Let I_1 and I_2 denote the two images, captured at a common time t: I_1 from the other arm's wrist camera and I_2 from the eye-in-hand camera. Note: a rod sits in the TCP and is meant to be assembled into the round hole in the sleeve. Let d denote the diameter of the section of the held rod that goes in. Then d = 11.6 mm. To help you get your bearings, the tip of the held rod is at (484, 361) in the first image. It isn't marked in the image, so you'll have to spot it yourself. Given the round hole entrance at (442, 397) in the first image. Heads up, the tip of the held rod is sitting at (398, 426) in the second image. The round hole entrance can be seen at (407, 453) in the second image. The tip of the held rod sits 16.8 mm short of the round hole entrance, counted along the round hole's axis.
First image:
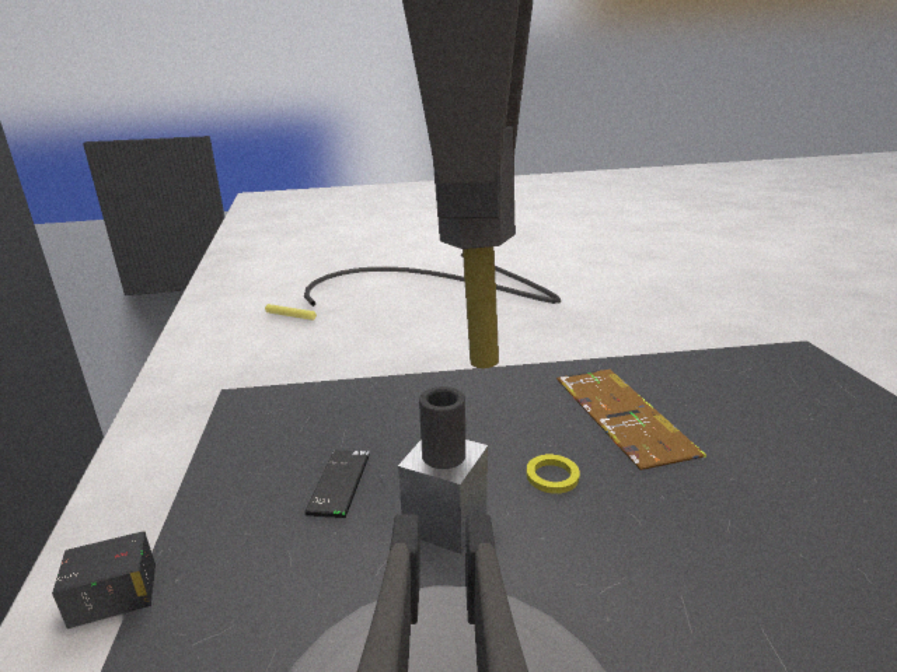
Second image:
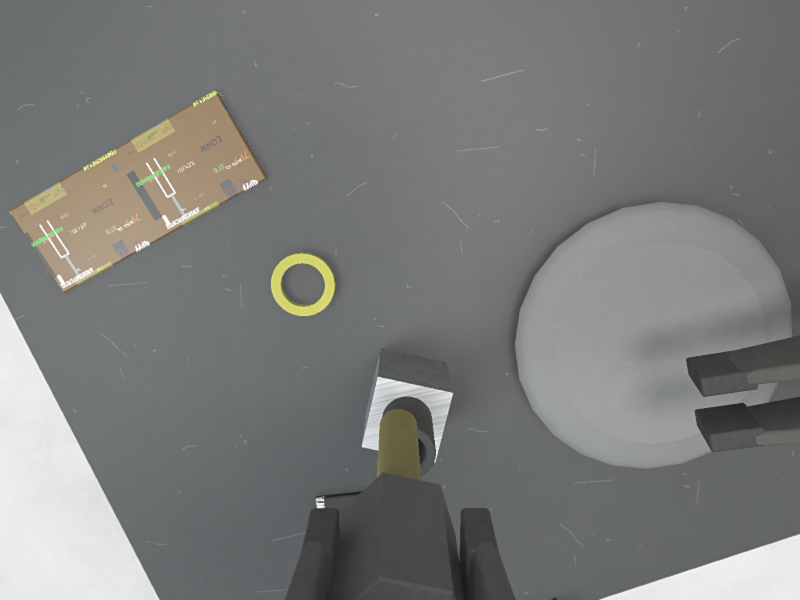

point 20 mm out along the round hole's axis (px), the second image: (408, 481)

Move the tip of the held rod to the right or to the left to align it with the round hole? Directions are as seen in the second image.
right

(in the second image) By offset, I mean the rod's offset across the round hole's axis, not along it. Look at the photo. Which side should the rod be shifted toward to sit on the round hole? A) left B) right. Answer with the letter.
B
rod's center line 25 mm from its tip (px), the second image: (398, 467)

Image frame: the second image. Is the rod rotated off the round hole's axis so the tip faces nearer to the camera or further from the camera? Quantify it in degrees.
nearer, 3.1°
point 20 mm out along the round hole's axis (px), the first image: (440, 354)
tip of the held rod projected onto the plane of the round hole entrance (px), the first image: (484, 398)

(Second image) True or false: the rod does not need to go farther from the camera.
False

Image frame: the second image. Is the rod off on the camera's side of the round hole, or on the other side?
the camera's side
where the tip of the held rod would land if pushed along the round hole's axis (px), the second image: (398, 406)
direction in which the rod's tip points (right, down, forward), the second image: [-0.01, -0.27, 0.96]

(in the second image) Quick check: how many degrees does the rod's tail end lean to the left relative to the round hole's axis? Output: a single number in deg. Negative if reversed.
-0.4
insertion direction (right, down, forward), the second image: [0.00, -0.22, 0.98]

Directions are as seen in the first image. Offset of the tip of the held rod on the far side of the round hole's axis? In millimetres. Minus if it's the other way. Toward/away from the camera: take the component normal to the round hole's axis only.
0
